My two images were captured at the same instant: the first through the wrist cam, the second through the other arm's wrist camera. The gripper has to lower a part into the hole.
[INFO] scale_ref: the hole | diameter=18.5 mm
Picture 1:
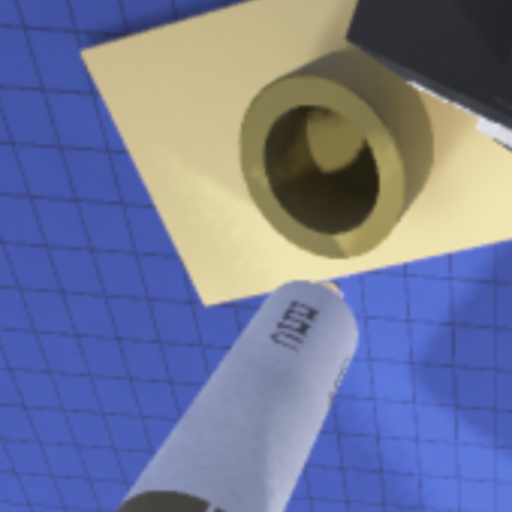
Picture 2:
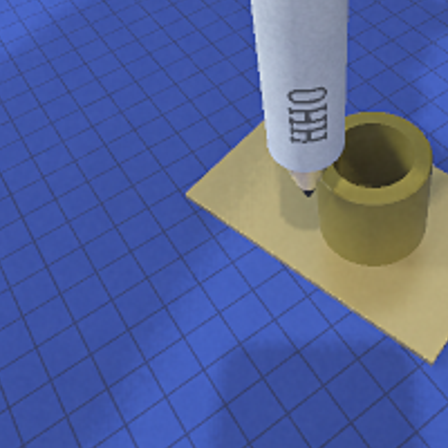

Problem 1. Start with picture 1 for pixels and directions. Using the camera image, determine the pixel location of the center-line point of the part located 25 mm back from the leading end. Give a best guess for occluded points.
(301, 344)

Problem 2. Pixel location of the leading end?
(334, 285)

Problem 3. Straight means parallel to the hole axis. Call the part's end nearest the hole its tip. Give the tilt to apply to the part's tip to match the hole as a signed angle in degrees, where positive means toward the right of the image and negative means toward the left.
+4°

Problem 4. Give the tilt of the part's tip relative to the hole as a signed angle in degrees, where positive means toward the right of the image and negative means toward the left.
-4°

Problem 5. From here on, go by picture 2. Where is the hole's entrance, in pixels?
(372, 154)

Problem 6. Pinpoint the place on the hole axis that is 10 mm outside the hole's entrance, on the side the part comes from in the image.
(372, 124)

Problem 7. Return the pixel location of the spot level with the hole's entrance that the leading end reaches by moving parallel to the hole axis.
(308, 194)

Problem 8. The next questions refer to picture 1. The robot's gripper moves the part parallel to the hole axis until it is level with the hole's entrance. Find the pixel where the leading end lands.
(335, 284)

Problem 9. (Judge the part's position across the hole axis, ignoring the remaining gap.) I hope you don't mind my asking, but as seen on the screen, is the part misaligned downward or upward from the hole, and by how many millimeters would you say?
Downward, 17 mm

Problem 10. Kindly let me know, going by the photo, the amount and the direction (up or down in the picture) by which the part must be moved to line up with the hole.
Up, 17 mm

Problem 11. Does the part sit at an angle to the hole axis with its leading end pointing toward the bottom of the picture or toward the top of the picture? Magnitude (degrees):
0°

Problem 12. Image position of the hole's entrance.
(321, 172)

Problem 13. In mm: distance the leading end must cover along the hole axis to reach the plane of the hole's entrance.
0 mm

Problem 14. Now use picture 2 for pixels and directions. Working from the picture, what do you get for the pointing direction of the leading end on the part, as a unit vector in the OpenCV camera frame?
[0.02, 0.66, 0.75]

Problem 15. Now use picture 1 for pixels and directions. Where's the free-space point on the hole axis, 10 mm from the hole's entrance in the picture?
(302, 189)

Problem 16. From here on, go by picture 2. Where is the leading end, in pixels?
(308, 194)

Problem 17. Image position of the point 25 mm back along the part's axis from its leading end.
(305, 119)
